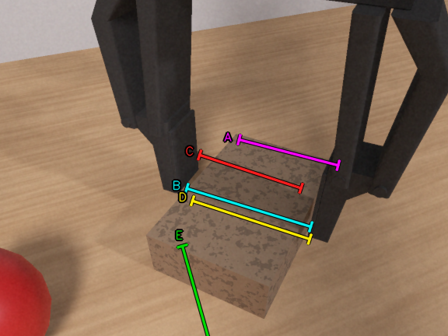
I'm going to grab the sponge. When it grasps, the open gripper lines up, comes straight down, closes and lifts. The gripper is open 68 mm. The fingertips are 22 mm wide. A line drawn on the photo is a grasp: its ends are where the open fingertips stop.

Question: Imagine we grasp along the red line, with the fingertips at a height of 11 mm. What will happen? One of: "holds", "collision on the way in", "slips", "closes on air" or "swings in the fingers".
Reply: collision on the way in
